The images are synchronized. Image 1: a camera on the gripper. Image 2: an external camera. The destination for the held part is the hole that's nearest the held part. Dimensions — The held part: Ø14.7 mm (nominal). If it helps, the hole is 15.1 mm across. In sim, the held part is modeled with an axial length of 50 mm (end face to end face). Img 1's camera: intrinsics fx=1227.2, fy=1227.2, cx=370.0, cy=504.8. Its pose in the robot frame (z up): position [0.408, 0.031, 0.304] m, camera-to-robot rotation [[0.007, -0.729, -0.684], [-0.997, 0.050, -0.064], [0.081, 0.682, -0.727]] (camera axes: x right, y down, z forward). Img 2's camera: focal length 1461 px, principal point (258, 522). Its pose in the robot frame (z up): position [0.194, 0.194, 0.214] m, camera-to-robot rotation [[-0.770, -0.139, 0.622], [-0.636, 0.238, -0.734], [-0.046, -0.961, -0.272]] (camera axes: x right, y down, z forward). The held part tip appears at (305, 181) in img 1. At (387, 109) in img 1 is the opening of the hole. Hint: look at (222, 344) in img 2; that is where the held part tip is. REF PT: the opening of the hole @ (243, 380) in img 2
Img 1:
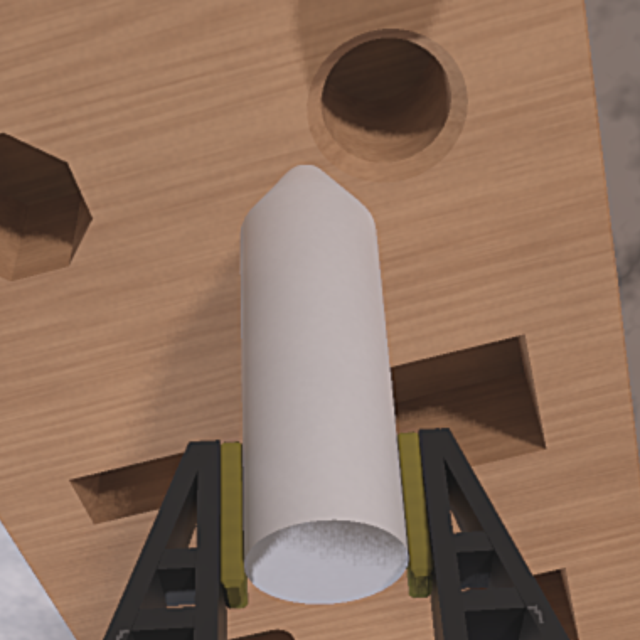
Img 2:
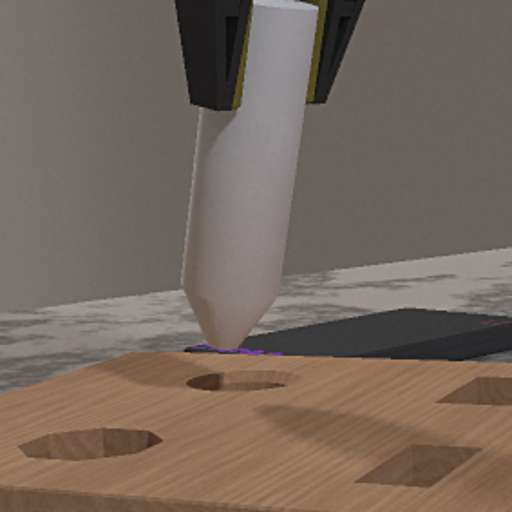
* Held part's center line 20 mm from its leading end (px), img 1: (312, 315)
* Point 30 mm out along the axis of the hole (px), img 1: (415, 248)
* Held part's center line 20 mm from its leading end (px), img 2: (239, 214)
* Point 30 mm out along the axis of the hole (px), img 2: (233, 188)
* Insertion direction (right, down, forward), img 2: [0.05, 0.96, 0.27]
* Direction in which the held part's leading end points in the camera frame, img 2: [-0.13, 0.90, 0.42]
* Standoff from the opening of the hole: 7 mm
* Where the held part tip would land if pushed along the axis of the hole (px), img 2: (225, 393)
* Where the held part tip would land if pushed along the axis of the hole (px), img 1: (302, 149)
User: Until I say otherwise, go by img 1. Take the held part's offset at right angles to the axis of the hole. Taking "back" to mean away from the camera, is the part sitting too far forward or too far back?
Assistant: too far back
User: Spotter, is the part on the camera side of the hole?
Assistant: No
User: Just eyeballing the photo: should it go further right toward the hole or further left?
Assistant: It should go further right.
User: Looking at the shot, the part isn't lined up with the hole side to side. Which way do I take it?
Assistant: Right
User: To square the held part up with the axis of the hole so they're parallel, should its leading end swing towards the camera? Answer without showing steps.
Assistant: No
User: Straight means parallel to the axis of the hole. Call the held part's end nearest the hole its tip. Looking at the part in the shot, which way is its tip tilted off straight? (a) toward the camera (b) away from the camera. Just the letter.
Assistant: a
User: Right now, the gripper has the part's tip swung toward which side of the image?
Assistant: Right
